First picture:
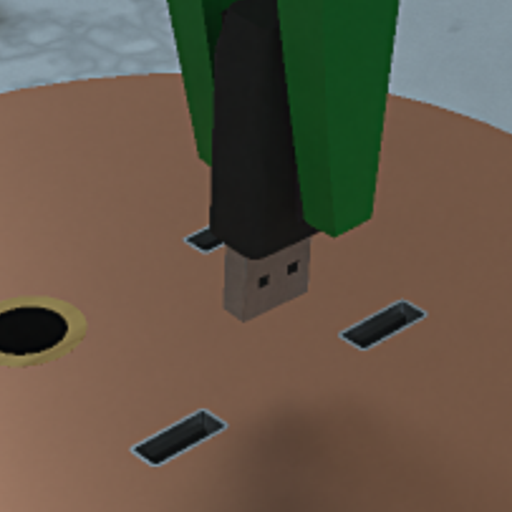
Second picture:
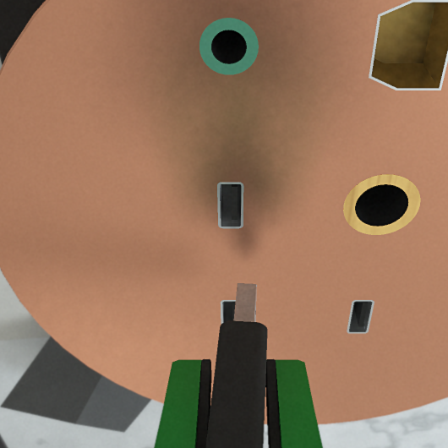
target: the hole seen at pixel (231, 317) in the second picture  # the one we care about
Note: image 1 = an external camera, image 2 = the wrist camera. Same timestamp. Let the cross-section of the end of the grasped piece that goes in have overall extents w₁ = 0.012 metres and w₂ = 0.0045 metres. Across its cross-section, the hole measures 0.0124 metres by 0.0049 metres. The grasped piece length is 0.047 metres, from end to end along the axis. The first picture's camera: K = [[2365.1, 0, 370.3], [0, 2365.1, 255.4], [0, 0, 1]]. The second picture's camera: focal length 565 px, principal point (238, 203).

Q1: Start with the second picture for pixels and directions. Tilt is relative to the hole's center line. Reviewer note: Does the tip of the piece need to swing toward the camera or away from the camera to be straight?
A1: The tip needs to swing 2° away from the camera.

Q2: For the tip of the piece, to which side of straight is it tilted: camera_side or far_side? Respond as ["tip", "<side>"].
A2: ["tip", "camera_side"]

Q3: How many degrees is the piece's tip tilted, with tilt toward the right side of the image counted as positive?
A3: 4°

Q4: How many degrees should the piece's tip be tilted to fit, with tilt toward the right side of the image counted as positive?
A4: -4°

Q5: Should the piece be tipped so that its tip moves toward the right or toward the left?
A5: Its tip should move toward the left.

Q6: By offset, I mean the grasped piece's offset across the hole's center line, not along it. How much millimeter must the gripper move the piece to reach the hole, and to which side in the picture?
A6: 4 mm to the left

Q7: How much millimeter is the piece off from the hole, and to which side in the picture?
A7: 4 mm to the right

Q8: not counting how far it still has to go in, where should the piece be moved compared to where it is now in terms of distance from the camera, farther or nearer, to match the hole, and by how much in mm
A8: farther, 19 mm
